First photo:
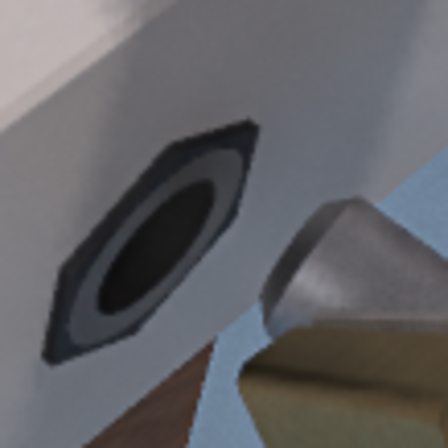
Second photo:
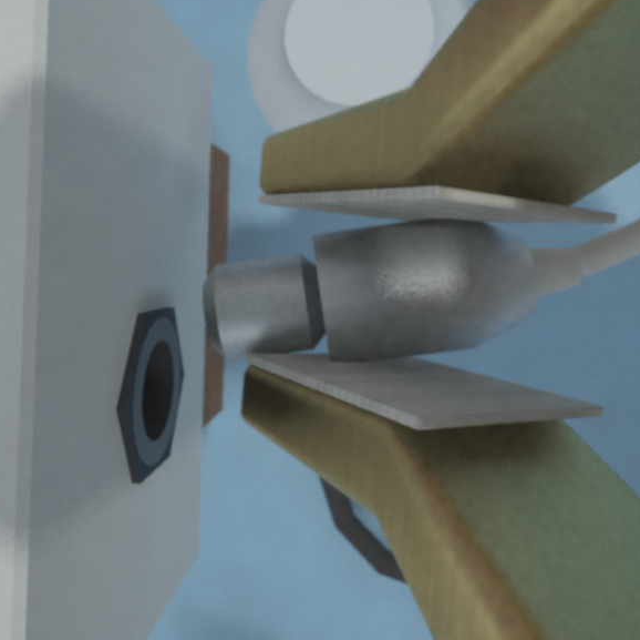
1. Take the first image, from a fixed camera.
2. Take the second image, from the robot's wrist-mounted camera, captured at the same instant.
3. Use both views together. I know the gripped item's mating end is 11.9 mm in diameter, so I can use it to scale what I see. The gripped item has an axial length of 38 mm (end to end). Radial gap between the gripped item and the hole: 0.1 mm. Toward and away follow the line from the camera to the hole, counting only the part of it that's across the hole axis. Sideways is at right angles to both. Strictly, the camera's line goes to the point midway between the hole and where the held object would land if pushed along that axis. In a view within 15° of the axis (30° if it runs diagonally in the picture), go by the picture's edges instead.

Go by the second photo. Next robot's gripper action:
Swing the gripped item's tail end 10 degrees toward the bottom of the picture and 4 degrees to the near side, pivoting on its tip. Shift the gripped item 9.5 mm toward the bottom of the picture and 1.6 mm to the near side. Then push it straight in.
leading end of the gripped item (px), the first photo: [293, 250]
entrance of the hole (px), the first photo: [156, 247]
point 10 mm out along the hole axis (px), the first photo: [261, 342]
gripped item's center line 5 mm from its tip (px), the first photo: [351, 293]
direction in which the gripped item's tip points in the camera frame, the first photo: [-0.77, -0.54, 0.33]
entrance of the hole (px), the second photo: [158, 389]
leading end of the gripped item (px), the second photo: [209, 314]
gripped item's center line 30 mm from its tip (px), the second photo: [454, 282]
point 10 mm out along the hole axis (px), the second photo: [238, 395]
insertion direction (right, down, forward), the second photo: [-0.98, -0.02, 0.21]
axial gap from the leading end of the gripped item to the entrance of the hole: 5.4 mm
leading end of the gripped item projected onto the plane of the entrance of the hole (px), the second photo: [168, 312]
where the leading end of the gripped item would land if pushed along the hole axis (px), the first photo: [238, 201]
